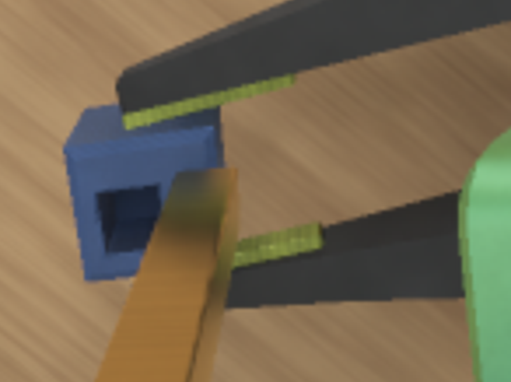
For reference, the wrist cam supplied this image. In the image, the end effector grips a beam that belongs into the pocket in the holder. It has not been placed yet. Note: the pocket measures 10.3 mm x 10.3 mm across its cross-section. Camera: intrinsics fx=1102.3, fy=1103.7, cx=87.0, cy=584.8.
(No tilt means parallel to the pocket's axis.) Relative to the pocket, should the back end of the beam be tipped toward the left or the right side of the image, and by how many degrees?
Toward the right side, 3 degrees
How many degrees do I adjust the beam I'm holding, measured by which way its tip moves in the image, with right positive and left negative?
-3°
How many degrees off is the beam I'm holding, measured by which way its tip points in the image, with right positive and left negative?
3°
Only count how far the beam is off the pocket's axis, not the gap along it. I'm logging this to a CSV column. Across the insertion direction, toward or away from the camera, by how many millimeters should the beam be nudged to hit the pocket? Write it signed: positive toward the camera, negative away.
-6
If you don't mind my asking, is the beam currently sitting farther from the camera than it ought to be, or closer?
closer
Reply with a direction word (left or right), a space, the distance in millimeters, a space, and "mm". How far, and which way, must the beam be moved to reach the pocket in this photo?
left 12 mm
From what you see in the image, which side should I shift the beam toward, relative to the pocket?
The left
